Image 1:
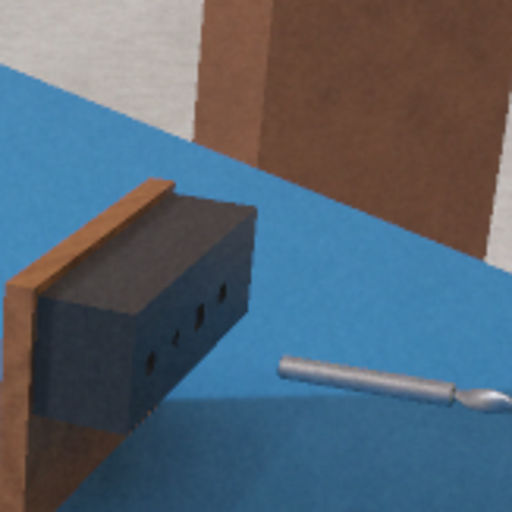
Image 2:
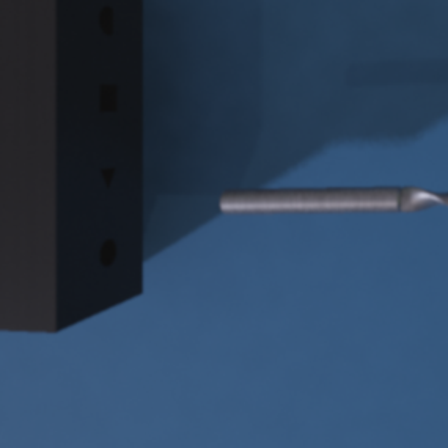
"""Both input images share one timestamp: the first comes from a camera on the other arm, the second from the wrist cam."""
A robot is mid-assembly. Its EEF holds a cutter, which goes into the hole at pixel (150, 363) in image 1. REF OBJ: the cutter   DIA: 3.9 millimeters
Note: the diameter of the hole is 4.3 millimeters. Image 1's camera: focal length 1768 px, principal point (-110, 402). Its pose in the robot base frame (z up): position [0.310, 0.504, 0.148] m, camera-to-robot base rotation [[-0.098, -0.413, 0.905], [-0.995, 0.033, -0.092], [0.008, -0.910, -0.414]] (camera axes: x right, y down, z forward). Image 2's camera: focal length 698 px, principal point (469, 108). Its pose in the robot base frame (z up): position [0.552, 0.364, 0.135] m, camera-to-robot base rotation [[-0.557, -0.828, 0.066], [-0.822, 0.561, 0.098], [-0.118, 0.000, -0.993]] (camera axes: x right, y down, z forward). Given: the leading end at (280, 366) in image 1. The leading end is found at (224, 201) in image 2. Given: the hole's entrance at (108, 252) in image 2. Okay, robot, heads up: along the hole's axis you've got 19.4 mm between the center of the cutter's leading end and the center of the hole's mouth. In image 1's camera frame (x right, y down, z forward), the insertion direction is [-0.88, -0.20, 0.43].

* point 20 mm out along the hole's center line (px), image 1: (268, 388)
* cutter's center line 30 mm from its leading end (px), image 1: (469, 398)
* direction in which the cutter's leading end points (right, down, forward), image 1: [-0.89, -0.17, 0.41]
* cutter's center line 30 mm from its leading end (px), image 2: (417, 199)
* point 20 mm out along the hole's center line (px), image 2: (230, 256)
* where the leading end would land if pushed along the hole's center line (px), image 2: (106, 199)
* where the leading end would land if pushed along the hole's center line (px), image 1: (168, 343)

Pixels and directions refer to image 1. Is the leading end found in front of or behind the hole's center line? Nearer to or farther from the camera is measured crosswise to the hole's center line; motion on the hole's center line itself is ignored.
behind

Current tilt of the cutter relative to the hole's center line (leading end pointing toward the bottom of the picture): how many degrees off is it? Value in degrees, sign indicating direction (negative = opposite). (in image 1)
+2

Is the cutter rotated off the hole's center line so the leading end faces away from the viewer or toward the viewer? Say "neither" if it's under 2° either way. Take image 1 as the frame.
neither

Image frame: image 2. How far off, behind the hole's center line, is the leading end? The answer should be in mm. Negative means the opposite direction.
-2.0

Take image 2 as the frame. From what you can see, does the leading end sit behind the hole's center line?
no
